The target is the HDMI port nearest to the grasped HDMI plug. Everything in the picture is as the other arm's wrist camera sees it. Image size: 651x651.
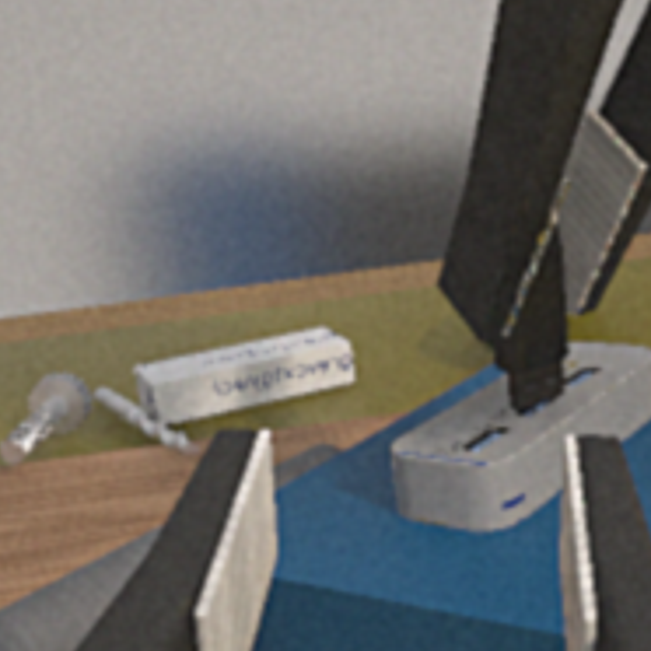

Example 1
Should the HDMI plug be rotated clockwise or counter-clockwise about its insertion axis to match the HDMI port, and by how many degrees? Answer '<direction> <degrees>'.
counter-clockwise 23
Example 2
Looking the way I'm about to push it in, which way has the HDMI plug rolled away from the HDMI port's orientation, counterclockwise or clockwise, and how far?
Clockwise, 23°.
